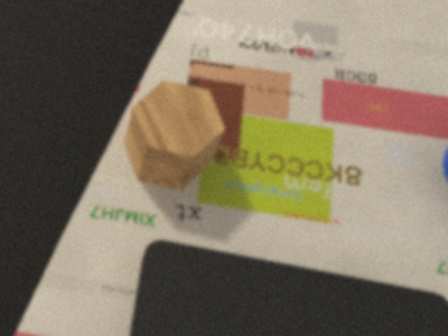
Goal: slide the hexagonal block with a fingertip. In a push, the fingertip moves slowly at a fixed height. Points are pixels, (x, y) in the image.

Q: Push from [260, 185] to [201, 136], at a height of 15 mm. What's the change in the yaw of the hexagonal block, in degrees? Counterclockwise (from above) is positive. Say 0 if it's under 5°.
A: 26
